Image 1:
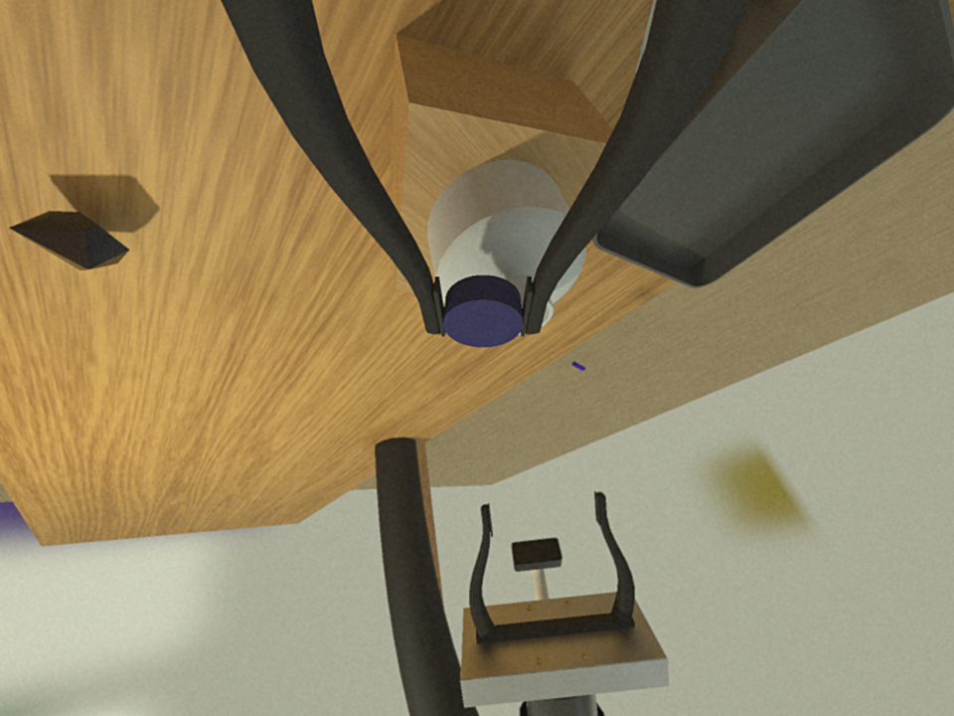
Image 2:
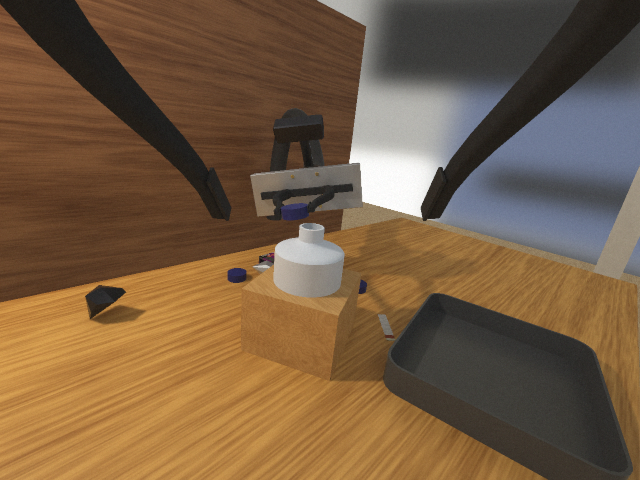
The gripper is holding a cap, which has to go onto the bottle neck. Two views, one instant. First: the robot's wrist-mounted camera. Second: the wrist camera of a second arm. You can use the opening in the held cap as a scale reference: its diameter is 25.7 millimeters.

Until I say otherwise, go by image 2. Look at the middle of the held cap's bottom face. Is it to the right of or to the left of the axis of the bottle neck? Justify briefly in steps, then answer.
Leading end at [295, 216], bottle neck at [312, 226]
Gap along the axis ≈ 2.9 mm
Pushed straight on, it lands at [295, 219]
Its miss has a component of 17.1 px to the left
Scale that way ≈ 0.98 px/mm
Offset = 17.1 / 0.98 = 17.4 mm
=> left

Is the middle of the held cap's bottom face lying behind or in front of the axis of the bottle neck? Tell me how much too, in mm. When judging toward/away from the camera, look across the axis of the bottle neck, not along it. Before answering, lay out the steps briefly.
Image 2: leading end at [295, 216], bottle neck at [312, 226]
Image 1: leading end at [483, 301], bottle neck at [525, 318]
Let g be the gap along the axis, d the offset away from image 2's camera, and s the offset to the right in image 2
s ≈ -17.5 mm
In image 2 it looks 8.6 mm out along the axis: 0.96 g + 0.29 d + 0.01 s = 8.6
In image 1 it looks -11.2 mm out along the axis: 0.82 g - 0.56 d + 0.12 s = -11.2
Solving: g = 2.9 mm, d = 20.5 mm
=> behind, 20.5 mm

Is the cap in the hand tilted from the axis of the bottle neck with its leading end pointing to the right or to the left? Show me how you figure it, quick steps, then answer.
Leading end at [295, 216]
10 mm back along its center line: [294, 207]
If it were straight, that would be at [296, 207]
The difference has a component of 1.9 px to the left
At about 0.96 px/mm, that's 1.9 / 0.96 = 2.0 mm
Its back end leans asin(2.0 / 10) = 12° that way, so its leading end points to the right
=> right
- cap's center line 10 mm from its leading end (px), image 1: [483, 323]
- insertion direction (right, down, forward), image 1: [-0.19, -0.84, 0.51]
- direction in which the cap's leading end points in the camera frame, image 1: [0.01, -0.86, 0.51]
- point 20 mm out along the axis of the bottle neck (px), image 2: [313, 206]
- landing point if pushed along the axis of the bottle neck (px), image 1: [481, 295]

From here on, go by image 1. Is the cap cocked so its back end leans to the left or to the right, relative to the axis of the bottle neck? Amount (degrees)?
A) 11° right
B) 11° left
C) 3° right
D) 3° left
B

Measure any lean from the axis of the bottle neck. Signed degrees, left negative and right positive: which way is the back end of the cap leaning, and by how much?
-11°
